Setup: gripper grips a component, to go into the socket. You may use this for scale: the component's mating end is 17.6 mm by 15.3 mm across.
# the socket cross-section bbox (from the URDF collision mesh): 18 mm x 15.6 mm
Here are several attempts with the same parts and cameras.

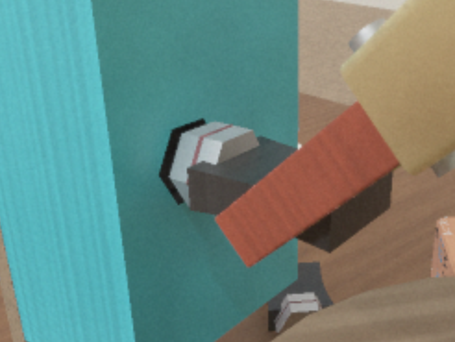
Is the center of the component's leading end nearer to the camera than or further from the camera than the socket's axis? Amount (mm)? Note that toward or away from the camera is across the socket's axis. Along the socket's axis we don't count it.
0.0 mm

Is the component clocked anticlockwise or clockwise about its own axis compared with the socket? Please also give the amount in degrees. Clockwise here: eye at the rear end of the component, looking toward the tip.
0°

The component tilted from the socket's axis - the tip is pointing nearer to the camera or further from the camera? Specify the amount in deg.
0°
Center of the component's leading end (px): (199, 163)
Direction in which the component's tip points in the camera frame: [-0.86, -0.25, 0.44]

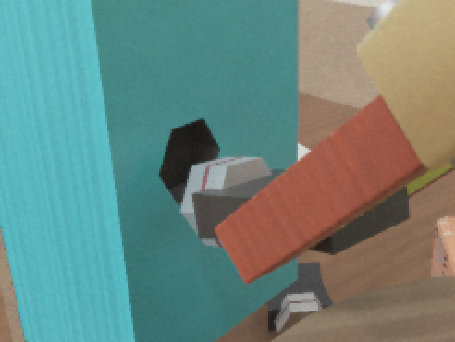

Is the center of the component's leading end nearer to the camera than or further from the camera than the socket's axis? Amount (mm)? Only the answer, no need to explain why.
0.7 mm nearer

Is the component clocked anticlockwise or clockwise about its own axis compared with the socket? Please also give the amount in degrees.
5° clockwise

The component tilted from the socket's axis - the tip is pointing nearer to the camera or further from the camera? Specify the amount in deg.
11° further
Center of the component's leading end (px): (214, 200)
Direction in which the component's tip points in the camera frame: [-0.80, -0.08, 0.60]

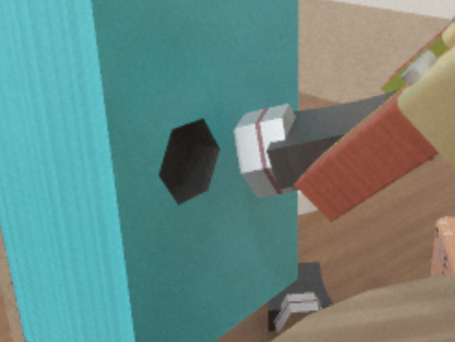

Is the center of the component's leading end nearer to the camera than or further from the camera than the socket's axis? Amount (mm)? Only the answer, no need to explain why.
8.7 mm further

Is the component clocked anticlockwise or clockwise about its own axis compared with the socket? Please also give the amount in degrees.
6° anticlockwise

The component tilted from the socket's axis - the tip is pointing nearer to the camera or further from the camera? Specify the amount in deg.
15° nearer
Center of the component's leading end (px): (249, 155)
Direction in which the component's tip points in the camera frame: [-0.96, 0.17, 0.20]

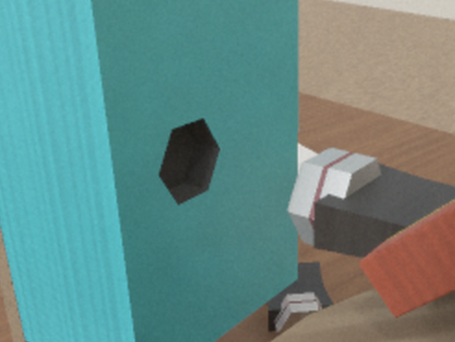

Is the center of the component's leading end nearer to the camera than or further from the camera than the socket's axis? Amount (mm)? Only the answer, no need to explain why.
0.0 mm

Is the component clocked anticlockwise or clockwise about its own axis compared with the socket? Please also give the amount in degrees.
0°

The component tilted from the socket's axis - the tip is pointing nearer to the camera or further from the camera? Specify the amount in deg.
0°
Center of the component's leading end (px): (314, 194)
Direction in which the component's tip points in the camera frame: [-0.86, -0.25, 0.44]

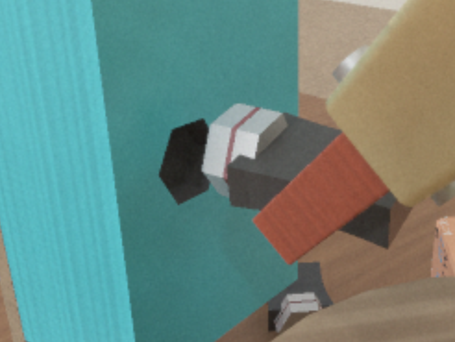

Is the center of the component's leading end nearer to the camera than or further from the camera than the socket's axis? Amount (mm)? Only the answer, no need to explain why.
2.0 mm nearer

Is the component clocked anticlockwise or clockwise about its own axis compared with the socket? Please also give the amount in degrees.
10° anticlockwise

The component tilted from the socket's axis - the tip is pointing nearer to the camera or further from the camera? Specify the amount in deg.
9° nearer
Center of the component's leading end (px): (225, 148)
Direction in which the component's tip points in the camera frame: [-0.92, -0.25, 0.30]

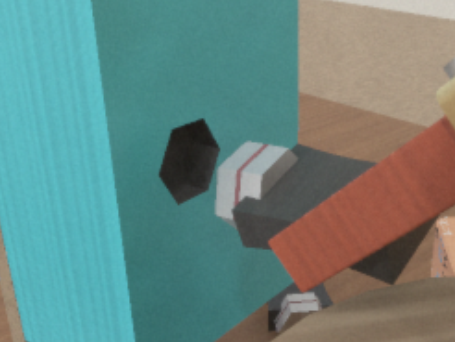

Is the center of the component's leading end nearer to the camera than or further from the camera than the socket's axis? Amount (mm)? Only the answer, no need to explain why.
0.3 mm further

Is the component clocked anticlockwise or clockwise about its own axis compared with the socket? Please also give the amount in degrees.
16° anticlockwise

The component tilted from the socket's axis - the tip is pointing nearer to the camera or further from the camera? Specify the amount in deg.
1° further
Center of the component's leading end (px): (241, 187)
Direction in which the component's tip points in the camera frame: [-0.86, -0.20, 0.46]

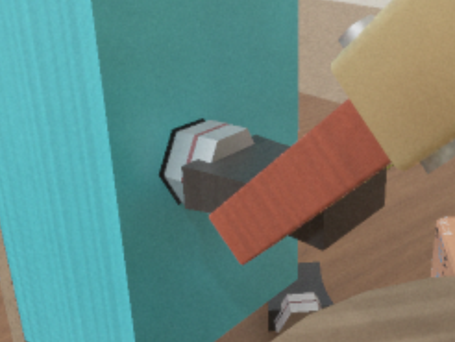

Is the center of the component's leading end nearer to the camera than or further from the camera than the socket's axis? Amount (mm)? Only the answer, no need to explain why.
0.1 mm nearer

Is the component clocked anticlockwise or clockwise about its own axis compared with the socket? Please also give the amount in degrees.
0°

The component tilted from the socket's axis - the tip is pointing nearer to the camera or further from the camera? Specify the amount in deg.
0°
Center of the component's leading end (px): (194, 162)
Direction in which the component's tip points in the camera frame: [-0.86, -0.25, 0.44]

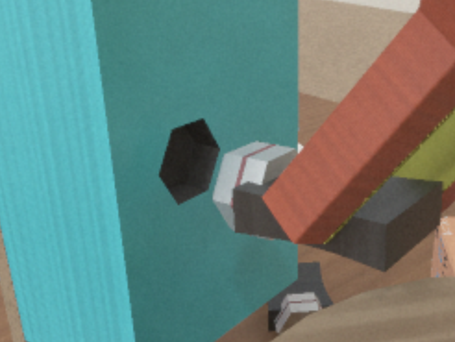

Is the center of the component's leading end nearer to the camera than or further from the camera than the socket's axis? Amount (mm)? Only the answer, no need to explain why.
1.1 mm further

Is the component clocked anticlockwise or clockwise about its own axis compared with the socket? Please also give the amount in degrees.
1° clockwise

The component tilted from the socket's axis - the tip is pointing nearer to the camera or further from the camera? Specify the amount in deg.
1° further
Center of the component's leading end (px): (240, 185)
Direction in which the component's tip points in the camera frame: [-0.86, -0.21, 0.46]
